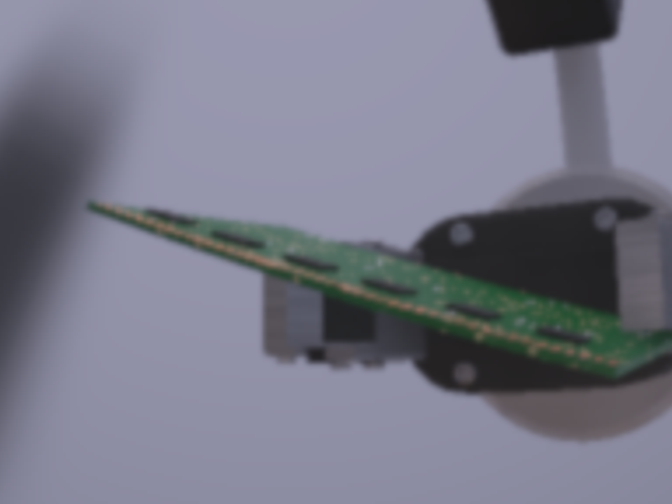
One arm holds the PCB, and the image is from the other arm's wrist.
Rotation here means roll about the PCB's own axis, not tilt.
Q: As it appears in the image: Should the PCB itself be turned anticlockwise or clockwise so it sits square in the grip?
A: Anticlockwise
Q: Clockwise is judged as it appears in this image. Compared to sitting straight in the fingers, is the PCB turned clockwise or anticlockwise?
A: Clockwise
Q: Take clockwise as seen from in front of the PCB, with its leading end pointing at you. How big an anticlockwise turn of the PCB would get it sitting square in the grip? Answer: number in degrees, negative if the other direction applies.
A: 18
